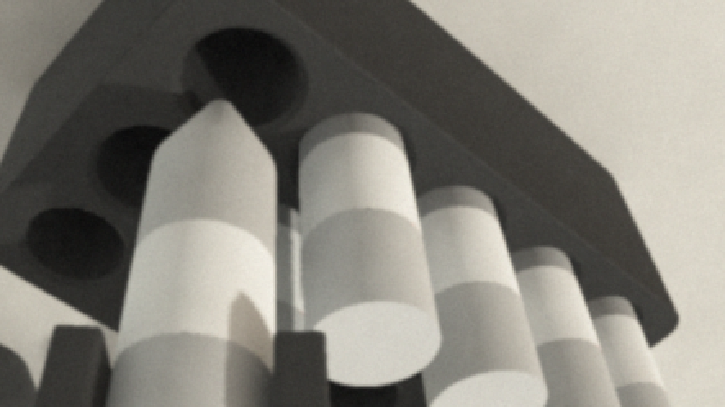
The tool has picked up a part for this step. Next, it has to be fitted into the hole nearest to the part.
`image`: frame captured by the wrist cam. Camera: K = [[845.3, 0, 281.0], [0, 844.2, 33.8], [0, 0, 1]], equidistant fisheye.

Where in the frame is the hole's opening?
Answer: (239, 84)

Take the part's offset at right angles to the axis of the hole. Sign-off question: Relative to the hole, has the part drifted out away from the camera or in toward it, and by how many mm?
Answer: Out away from the camera, 8.6 mm

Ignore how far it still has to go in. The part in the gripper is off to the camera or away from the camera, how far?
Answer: Away from the camera, 8.6 mm.

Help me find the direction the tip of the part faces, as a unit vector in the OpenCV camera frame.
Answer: [0.00, -0.49, 0.87]

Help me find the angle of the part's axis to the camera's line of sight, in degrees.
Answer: 35

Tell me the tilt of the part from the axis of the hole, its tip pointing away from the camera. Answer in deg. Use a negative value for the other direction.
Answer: 0

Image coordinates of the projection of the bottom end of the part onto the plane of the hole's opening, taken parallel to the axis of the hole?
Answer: (220, 111)

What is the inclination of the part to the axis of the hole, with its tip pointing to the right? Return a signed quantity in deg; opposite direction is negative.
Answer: 0

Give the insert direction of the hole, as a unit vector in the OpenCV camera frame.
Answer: [-0.01, -0.49, 0.87]

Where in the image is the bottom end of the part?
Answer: (220, 111)

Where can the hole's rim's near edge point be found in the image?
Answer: (244, 31)

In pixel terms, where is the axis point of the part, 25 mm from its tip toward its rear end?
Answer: (213, 174)

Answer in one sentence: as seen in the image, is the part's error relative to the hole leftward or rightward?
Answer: Its error is leftward.

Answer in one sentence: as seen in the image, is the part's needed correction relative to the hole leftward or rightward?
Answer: Its needed correction is rightward.

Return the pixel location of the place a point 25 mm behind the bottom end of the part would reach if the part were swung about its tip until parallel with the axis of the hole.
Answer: (214, 174)

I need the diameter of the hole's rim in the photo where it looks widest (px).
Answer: 121

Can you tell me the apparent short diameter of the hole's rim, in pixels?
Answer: 101

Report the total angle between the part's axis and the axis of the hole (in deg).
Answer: 0
